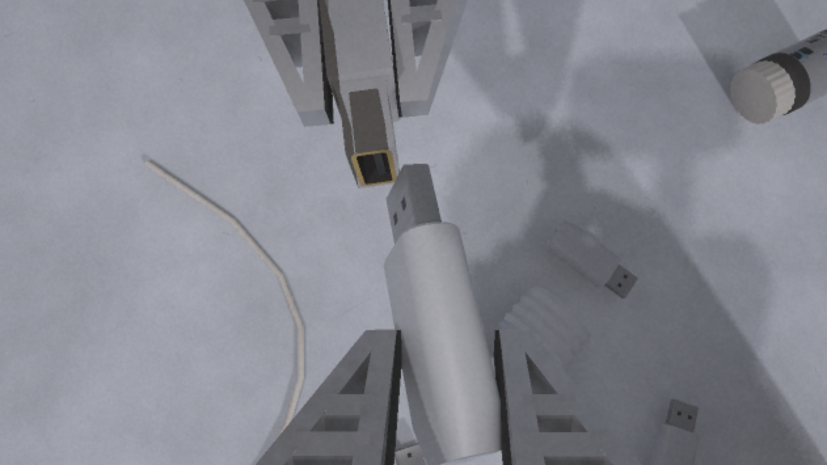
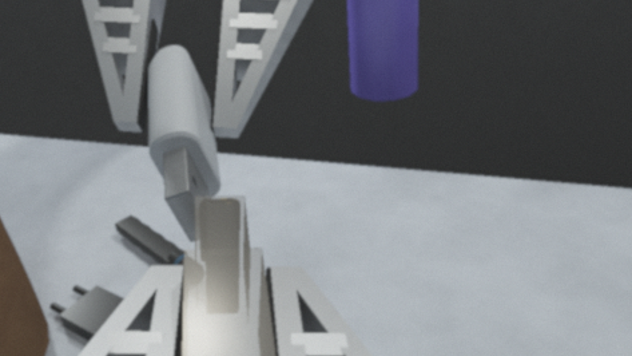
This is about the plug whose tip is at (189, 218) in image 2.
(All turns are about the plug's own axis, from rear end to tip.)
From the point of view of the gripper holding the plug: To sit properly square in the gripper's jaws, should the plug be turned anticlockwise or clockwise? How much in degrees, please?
anticlockwise, 19°
